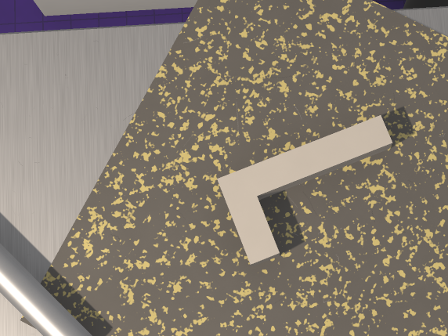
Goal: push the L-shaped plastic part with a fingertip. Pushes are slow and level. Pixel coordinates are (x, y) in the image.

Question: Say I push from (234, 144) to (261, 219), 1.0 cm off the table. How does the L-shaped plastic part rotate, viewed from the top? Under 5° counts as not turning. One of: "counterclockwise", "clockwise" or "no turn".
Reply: counterclockwise
